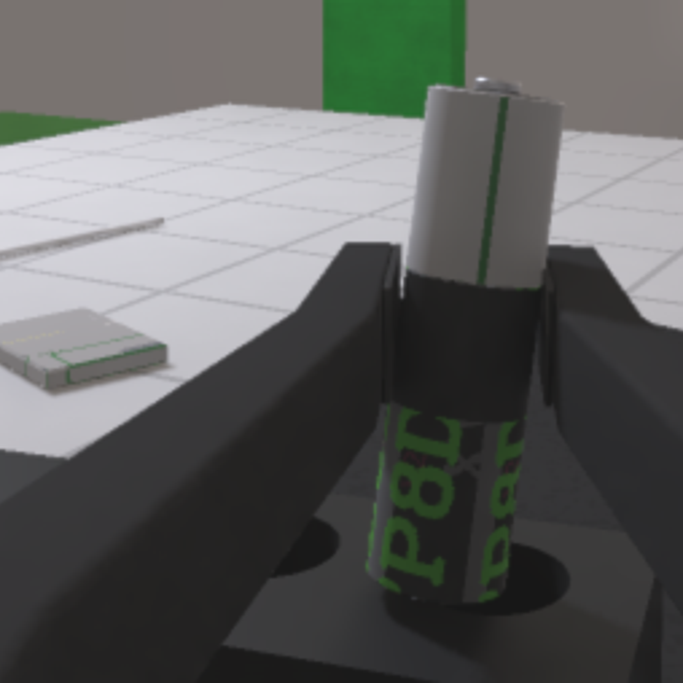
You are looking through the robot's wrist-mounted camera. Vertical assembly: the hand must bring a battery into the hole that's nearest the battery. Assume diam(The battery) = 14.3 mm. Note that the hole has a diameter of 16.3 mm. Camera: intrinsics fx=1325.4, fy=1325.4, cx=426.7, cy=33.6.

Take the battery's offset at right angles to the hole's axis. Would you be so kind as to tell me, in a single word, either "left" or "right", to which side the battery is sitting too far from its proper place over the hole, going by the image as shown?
left

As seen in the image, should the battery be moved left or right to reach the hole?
Right

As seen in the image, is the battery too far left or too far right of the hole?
Too far left

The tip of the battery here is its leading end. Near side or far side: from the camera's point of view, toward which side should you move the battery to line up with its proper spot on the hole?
Far side

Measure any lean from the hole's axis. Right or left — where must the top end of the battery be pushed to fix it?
It must be pushed to the left.

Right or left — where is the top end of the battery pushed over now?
It is pushed over to the right.

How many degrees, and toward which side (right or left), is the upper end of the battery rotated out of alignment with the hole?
6.7° to the right

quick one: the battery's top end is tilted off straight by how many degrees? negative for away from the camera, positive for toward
-7.3°

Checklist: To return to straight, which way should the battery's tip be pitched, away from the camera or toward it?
The tip should be pitched 7.3° away from the camera.
